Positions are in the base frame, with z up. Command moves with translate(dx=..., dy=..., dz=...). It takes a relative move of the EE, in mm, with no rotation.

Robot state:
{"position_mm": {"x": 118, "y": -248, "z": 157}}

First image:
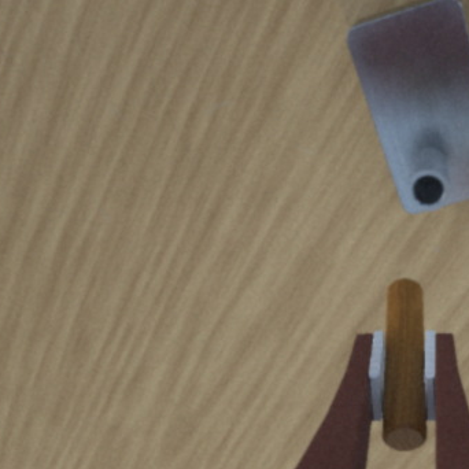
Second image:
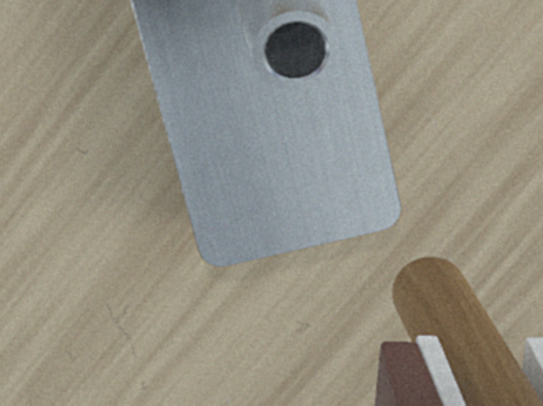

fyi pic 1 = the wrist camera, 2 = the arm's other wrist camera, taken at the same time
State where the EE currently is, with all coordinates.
{"x": 118, "y": -248, "z": 157}
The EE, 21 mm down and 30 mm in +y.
translate(dx=0, dy=30, dz=-21)
